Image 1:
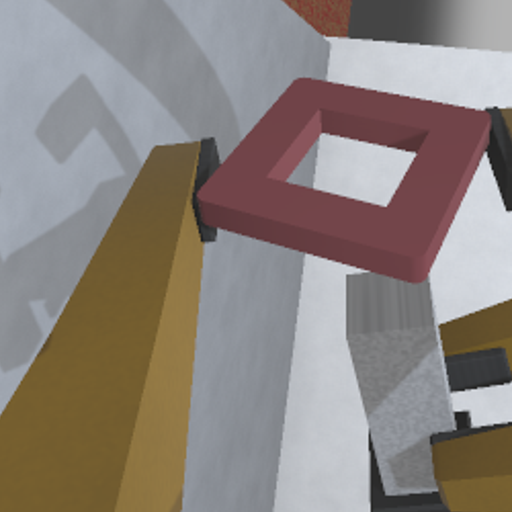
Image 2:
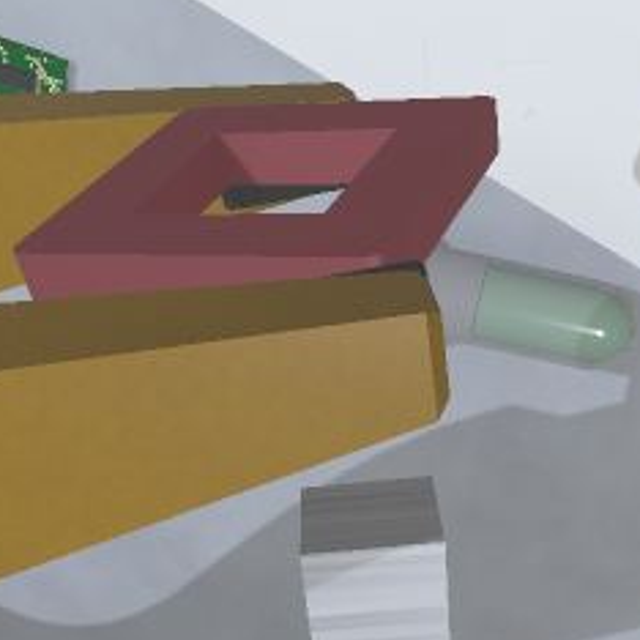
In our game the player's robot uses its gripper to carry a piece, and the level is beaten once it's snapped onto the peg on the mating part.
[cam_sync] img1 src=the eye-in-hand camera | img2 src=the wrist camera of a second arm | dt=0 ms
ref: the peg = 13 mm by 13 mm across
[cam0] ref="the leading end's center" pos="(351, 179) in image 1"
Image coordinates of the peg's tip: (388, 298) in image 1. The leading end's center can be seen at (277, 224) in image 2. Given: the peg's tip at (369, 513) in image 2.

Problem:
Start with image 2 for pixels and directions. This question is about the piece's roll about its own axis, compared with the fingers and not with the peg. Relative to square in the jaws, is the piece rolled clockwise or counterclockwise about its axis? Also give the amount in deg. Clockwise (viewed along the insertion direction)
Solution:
26.8° clockwise
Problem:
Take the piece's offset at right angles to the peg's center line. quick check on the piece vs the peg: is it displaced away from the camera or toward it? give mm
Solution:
away from the camera, 1.0 mm
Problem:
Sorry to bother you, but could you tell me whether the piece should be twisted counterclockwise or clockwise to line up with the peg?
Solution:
Counterclockwise
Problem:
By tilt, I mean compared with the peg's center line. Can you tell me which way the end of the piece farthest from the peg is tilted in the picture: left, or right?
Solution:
Left
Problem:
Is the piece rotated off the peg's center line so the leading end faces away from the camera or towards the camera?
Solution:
Away
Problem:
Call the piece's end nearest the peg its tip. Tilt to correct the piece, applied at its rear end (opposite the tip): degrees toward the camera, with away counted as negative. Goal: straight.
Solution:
-7.2°
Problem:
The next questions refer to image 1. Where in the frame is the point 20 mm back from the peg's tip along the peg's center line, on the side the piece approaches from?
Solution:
(365, 192)
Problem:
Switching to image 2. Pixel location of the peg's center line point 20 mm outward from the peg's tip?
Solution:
(350, 300)
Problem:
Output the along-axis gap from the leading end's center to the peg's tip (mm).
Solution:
26.3
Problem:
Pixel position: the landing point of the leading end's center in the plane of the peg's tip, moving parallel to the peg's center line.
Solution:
(313, 514)
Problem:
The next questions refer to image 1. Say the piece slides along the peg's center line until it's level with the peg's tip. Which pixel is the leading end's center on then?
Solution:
(383, 324)
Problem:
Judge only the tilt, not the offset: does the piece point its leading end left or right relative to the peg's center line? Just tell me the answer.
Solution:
Left
